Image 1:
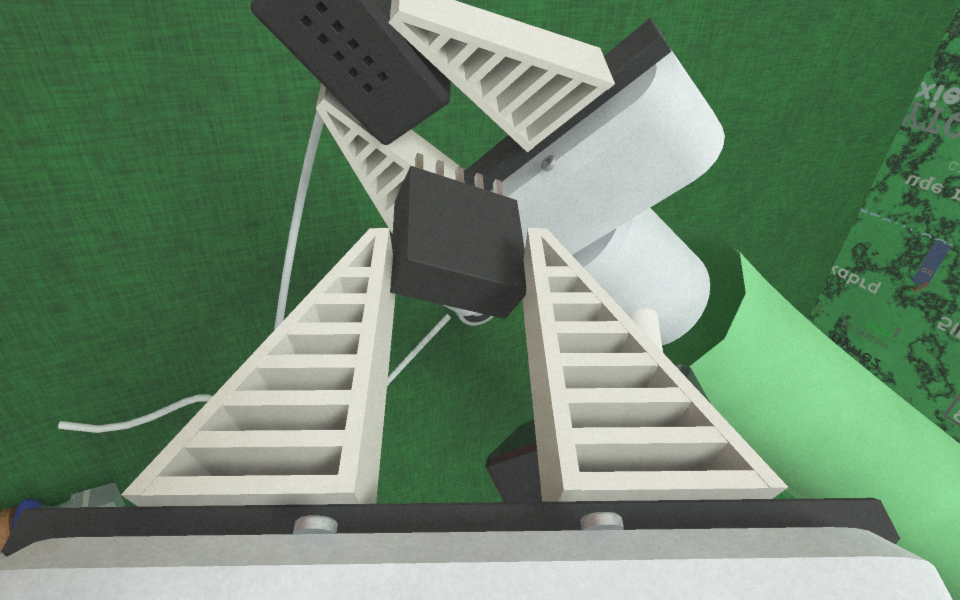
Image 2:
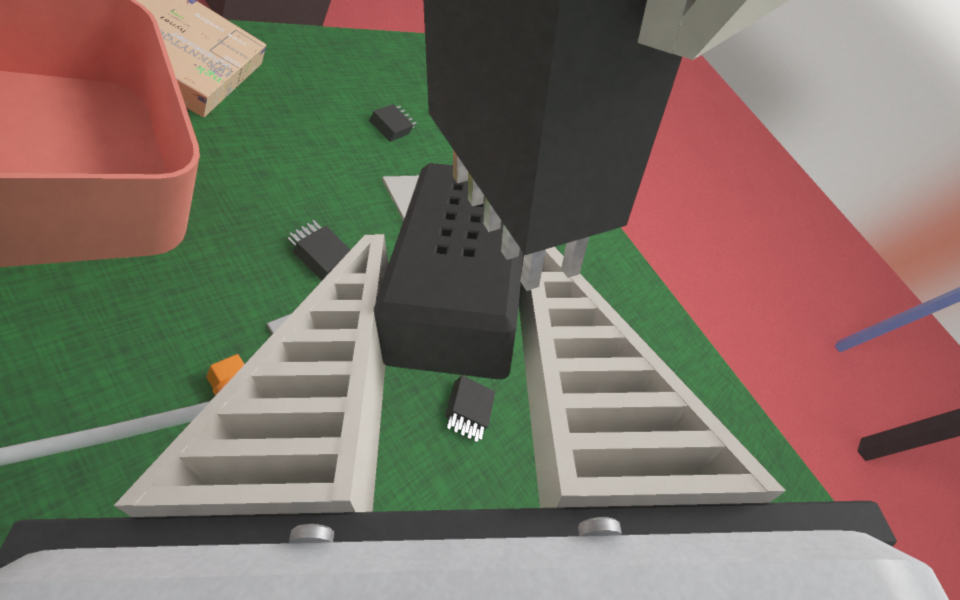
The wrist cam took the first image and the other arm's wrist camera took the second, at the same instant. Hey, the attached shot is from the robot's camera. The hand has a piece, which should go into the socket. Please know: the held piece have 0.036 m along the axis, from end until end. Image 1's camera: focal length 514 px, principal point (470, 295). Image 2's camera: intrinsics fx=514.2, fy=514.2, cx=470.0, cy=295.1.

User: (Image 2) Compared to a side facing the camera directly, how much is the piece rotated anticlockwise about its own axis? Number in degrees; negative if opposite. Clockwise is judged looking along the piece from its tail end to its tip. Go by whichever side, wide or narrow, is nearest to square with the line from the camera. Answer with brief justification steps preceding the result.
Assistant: Across its tip, its midline runs from (486, 227) to (534, 214)
Square to the camera, that would run from (484, 218) to (537, 223)
So it's rolled about 29° anticlockwise
So: +29

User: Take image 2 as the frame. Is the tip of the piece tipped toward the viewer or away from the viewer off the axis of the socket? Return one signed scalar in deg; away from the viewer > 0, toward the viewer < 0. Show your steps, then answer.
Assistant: Tip at (510, 221)
20 mm back along its center line: (527, 58)
If it were straight, that would be at (527, 54)
The difference has a component of 4.0 px toward the viewer
At about 4.4 px/mm, that's 4.0 / 4.4 = 0.9 mm
Its tail end leans asin(0.9 / 20) = 3° that way, so its tip points away from the viewer
So: +3

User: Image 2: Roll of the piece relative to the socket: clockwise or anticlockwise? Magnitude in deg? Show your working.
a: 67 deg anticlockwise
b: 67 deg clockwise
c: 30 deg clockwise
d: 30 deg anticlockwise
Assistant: Across its tip, its midline runs from (486, 227) to (534, 214)
Matched to the socket, that would run from (484, 218) to (537, 223)
So it's rolled about 30° anticlockwise
So: d

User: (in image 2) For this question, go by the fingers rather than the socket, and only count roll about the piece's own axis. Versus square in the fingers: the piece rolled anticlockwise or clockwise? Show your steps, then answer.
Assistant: Across its tip, its midline runs from (486, 227) to (534, 214)
Square in the fingers, that would run from (492, 234) to (527, 208)
So it's rolled about 24° clockwise
So: clockwise

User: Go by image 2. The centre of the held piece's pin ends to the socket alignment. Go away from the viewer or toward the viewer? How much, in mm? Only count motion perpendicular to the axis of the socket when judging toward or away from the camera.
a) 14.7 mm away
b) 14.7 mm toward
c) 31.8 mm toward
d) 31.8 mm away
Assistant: d
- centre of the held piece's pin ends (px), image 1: (455, 177)
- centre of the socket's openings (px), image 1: (345, 51)
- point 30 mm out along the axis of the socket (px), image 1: (326, 117)
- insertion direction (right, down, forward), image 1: [-0.02, -0.77, 0.64]
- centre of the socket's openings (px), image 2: (462, 216)
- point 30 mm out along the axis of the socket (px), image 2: (464, 66)
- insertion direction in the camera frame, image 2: [-0.02, 0.68, 0.73]
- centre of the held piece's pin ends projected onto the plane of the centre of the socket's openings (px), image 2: (498, 344)
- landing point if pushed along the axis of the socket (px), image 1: (454, 121)
